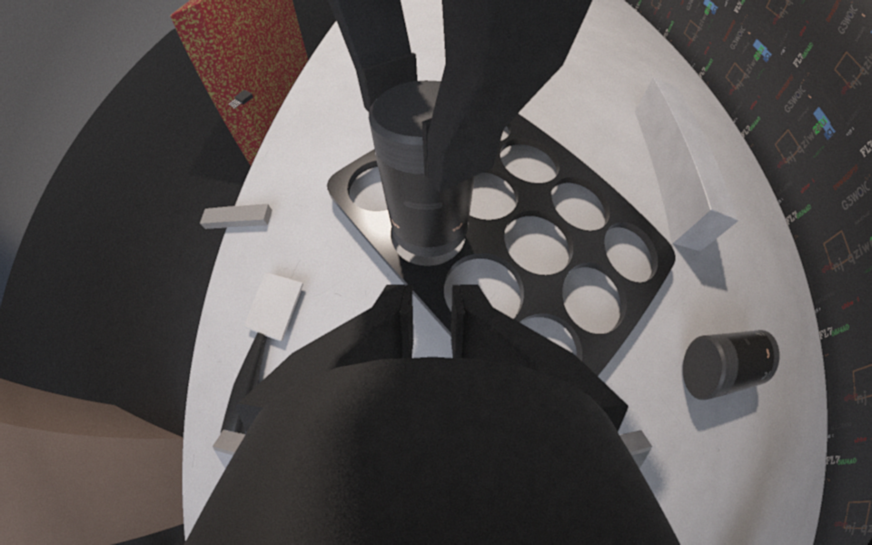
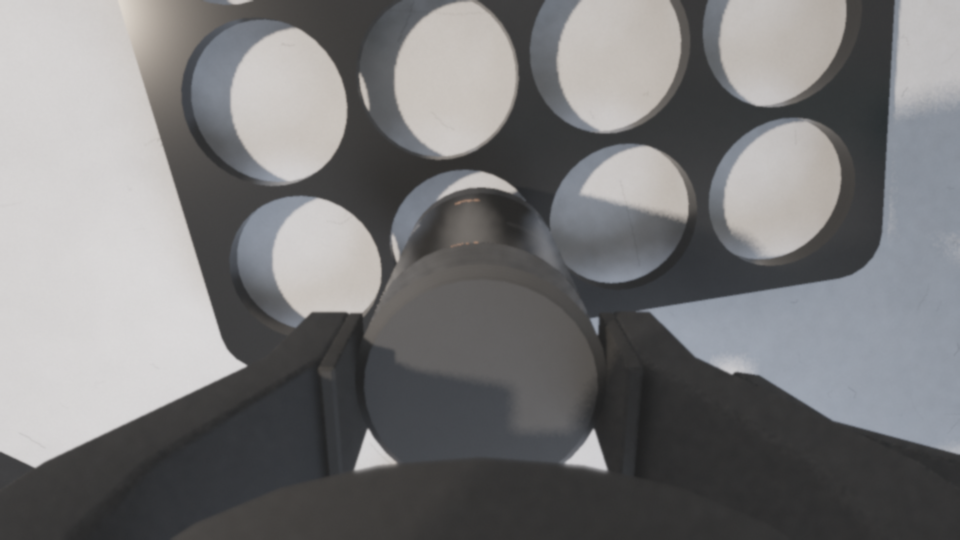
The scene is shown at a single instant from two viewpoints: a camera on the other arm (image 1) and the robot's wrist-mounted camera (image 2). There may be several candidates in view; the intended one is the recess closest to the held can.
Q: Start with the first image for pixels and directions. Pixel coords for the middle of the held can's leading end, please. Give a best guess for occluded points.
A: (429, 225)
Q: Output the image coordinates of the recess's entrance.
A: (427, 231)
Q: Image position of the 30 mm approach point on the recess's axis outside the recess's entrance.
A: (427, 203)
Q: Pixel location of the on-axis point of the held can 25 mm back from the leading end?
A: (428, 198)
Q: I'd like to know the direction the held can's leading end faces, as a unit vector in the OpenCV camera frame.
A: [0.02, 0.45, 0.89]
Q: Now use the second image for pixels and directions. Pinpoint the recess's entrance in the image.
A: (465, 244)
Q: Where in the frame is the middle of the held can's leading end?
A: (480, 259)
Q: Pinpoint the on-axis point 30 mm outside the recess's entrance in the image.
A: (468, 272)
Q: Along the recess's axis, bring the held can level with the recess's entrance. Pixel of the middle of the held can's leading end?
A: (478, 248)
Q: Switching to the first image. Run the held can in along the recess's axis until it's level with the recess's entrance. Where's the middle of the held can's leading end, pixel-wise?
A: (429, 237)
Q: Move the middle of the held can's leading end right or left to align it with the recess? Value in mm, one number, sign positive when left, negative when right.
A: 1
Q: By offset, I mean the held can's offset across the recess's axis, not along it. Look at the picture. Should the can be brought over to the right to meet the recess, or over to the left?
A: left
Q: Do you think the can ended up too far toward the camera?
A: Yes
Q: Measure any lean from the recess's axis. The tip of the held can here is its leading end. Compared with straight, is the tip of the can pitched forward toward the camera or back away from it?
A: The tip is pitched forward toward the camera.
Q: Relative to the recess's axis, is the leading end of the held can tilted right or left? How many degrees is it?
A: 1° right
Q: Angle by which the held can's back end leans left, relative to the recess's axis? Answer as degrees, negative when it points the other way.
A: 1
